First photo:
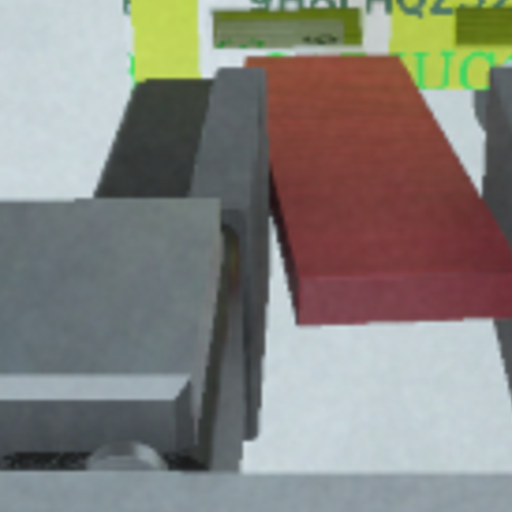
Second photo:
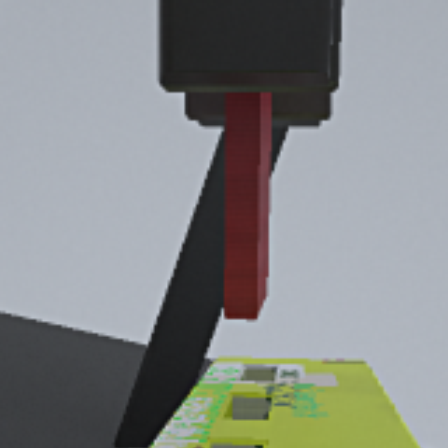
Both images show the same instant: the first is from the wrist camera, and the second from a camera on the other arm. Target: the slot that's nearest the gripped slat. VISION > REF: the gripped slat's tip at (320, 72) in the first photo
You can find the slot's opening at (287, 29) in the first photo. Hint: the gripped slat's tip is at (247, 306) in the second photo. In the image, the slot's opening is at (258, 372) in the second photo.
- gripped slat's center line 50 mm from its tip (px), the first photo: (394, 258)
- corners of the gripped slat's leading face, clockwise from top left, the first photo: (243, 55), (398, 53), (395, 88), (243, 91)
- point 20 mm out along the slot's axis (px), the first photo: (284, 81)
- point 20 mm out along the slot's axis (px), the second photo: (261, 255)
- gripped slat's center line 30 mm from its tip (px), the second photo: (250, 113)
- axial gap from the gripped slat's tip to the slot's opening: 12 mm
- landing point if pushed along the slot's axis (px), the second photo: (245, 375)
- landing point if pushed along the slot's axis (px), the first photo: (320, 42)

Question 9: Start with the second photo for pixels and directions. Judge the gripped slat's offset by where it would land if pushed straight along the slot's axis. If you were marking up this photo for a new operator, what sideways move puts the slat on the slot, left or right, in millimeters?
Right, 2 mm

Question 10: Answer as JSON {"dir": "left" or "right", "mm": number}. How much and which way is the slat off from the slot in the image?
{"dir": "left", "mm": 2}

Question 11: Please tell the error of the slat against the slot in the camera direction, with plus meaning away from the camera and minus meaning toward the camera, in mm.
-5 mm

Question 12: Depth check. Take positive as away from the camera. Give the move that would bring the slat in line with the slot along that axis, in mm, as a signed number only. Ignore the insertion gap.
+5

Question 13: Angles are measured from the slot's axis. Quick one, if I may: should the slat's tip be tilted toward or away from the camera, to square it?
Toward

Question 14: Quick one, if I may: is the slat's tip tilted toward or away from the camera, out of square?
Away
